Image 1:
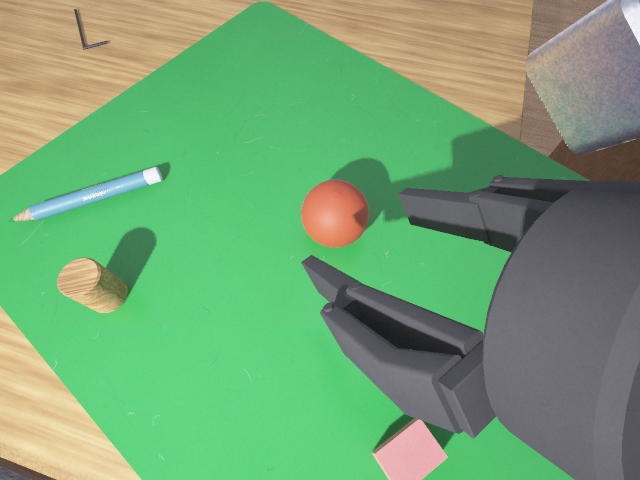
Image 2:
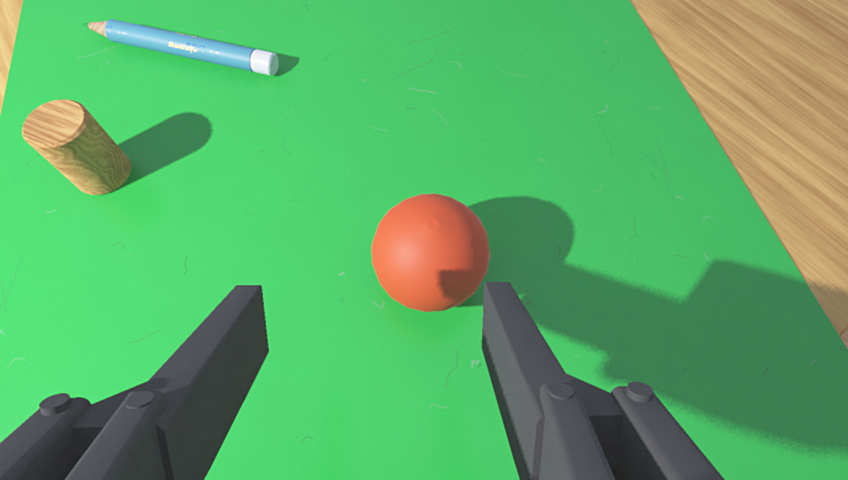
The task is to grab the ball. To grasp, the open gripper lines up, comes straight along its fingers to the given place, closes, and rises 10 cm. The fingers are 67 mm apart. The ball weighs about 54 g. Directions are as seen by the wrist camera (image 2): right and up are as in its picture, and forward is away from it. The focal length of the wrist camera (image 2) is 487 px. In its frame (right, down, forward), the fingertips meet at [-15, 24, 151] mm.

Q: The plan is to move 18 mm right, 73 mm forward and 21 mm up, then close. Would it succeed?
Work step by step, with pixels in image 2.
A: Open fingertips: [356, 247] and [502, 246]
Their height above the table: 36 mm
Way in: clear.
The fingers overlap it by 21 mm from their tips.
Width at the pads: 53 mm
Once gripped, the pads press on it about 15° from head-on.
Weight: about 54 g
Center of mass: [430, 252]
The pads can hold that.
Answer: Yes.
